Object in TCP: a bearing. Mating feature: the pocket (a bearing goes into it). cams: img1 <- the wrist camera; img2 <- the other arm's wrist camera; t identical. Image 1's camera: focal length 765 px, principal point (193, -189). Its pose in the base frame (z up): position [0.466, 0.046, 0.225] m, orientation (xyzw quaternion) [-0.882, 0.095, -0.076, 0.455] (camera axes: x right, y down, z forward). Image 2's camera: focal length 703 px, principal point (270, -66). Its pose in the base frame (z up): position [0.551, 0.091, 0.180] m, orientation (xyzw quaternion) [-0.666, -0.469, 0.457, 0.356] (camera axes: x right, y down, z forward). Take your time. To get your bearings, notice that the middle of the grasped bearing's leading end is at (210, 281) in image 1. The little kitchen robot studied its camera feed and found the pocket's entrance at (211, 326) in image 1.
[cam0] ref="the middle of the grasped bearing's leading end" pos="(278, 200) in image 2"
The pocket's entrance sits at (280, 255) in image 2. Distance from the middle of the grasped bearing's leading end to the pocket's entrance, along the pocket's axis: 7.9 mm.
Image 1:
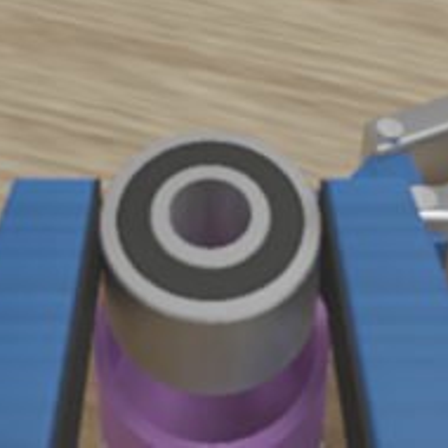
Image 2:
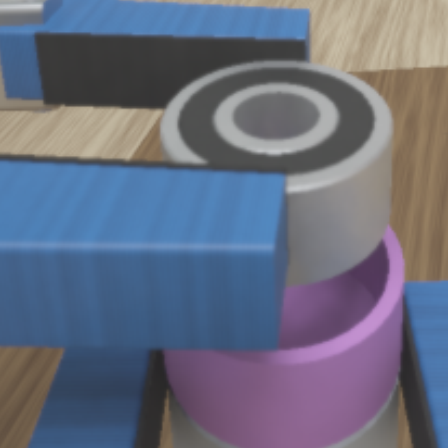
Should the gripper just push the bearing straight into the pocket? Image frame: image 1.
Yes. It's lined up and straight, so slide it straight in.
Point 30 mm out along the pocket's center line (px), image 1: (209, 141)
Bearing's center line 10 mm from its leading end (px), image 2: (276, 125)
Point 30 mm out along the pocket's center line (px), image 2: (273, 27)
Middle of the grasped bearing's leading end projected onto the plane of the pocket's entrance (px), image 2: (280, 255)
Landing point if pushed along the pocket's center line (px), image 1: (211, 326)
